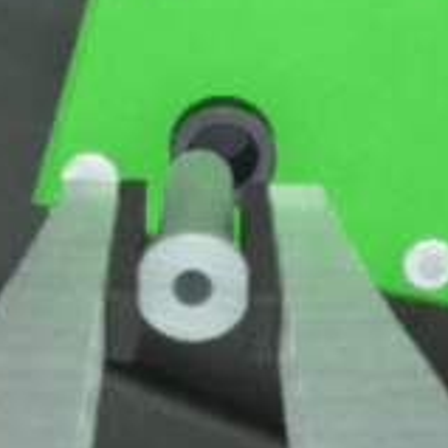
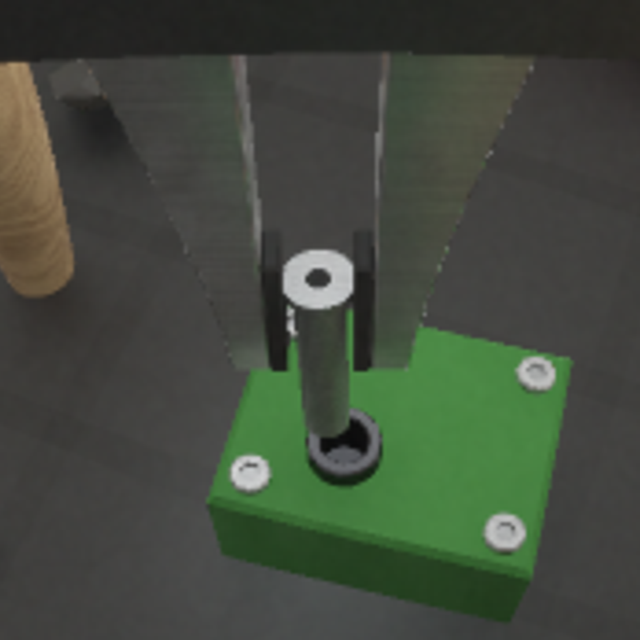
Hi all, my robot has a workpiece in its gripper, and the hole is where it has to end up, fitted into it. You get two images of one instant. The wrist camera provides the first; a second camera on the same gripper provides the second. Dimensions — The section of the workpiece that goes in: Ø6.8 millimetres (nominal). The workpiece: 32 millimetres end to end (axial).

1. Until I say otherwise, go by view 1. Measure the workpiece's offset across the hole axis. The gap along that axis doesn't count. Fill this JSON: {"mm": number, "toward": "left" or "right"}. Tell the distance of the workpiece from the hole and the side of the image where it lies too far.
{"mm": 2.5, "toward": "left"}
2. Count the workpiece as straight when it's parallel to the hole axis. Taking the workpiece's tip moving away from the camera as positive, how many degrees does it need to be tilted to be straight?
-5°
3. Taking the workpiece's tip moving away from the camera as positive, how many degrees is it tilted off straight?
5°
